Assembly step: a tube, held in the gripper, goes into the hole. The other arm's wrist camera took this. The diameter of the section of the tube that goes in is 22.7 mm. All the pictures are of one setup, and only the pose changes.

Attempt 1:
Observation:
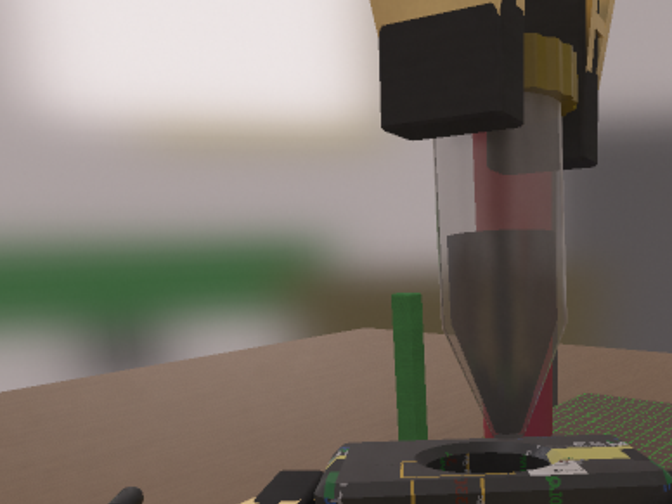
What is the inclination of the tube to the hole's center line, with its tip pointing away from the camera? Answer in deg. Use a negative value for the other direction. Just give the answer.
0

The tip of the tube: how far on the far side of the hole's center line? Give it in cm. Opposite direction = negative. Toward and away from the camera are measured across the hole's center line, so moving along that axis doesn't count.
0.12

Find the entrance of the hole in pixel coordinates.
[488, 455]

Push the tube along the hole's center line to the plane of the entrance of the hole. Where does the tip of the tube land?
[508, 454]

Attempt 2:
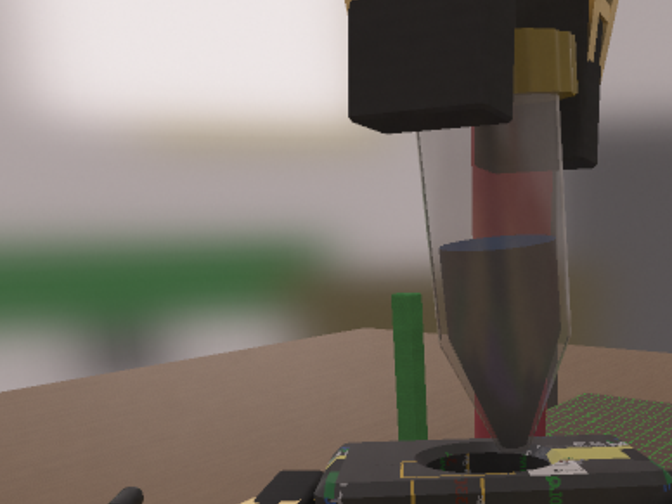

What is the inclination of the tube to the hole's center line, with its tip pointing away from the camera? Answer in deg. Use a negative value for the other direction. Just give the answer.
11

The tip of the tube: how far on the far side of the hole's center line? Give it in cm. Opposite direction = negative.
-0.23

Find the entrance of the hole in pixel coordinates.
[488, 455]

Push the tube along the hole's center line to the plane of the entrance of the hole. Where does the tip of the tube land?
[514, 458]

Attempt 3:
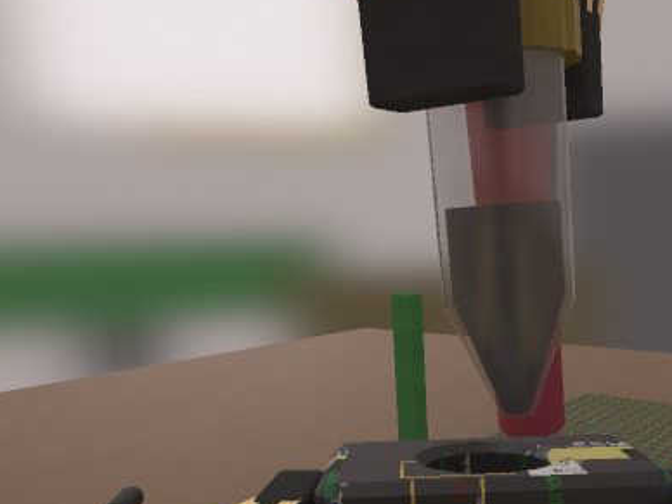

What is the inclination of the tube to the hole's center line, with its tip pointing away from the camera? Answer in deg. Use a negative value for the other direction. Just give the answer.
7

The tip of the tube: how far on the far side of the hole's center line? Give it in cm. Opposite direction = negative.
-0.24

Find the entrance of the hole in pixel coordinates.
[488, 455]

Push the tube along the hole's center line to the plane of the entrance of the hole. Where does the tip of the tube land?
[517, 458]

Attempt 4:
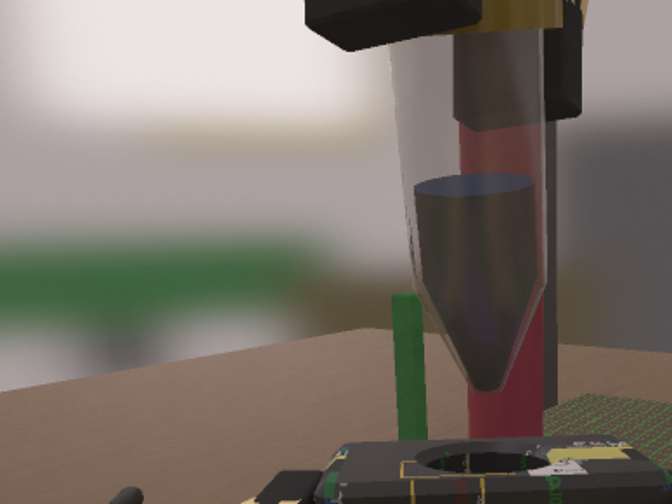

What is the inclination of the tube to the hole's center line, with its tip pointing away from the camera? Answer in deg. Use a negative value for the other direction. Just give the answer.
19

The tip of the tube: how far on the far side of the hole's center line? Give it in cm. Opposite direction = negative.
0.00

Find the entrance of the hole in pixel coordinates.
[488, 455]

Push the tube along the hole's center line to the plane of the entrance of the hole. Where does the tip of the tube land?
[487, 455]
